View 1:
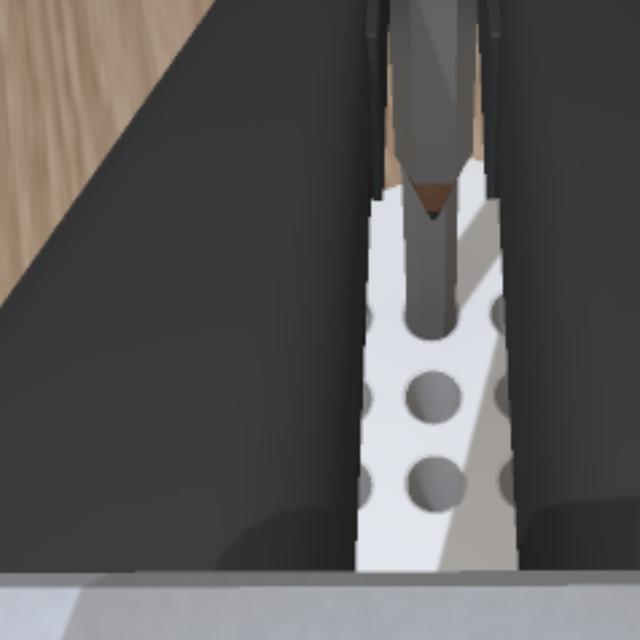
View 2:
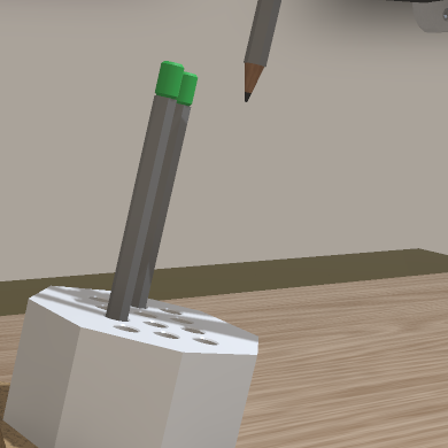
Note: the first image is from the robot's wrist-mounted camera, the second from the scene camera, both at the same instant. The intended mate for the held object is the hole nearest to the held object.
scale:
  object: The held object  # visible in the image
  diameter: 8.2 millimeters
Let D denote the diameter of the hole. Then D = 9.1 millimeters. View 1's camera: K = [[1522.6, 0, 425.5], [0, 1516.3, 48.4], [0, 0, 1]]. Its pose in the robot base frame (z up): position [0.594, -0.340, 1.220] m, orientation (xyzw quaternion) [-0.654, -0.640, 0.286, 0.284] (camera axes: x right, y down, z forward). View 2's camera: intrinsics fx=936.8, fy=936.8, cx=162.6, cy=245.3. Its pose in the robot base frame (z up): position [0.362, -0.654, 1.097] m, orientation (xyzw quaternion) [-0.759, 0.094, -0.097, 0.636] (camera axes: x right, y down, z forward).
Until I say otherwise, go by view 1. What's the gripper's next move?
It's lined up and straight, so slide it straight in.
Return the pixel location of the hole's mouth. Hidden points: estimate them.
x=435, y=482
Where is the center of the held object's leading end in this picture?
x=433, y=217
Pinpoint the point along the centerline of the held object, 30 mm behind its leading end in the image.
x=433, y=62
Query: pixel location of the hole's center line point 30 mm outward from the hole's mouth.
x=435, y=407
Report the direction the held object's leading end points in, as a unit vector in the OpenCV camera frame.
[0.01, 0.59, 0.81]
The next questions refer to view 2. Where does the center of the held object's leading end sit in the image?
x=246, y=102
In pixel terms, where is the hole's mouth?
x=192, y=329
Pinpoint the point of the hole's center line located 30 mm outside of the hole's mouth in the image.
x=211, y=250
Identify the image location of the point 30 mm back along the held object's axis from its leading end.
x=265, y=17
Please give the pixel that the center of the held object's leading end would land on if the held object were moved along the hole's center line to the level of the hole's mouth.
x=192, y=329
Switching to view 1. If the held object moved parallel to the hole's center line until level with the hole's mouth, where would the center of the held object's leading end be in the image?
x=435, y=483
